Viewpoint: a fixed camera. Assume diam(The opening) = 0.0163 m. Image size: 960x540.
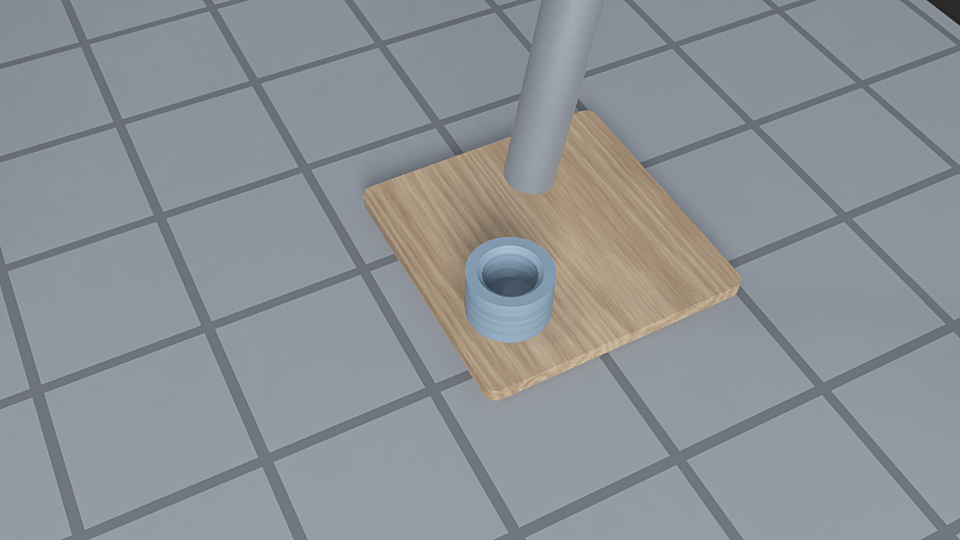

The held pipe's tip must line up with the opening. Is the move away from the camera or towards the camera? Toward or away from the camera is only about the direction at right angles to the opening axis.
towards
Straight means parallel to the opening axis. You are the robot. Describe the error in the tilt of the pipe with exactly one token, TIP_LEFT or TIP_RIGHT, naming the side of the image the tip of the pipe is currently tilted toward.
TIP_LEFT
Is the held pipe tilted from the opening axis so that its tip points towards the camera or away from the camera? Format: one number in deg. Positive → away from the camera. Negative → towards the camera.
-2
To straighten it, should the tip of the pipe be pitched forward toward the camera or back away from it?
The tip should be pitched back away from the camera.
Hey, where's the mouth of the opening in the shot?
(510, 270)
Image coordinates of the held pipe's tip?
(529, 175)
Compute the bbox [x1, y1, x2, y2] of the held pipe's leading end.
[503, 157, 555, 194]
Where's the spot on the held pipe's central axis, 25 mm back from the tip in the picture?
(547, 103)
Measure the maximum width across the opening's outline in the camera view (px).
57
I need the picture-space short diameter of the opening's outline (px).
43
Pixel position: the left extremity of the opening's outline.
(482, 269)
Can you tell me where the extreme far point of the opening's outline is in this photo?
(512, 249)
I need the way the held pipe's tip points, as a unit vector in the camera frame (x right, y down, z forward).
[-0.14, 0.65, 0.75]
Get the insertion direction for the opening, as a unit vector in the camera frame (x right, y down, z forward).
[-0.01, 0.64, 0.77]
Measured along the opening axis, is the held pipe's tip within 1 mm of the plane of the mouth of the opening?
no
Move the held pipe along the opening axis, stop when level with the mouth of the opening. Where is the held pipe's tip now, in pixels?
(523, 257)
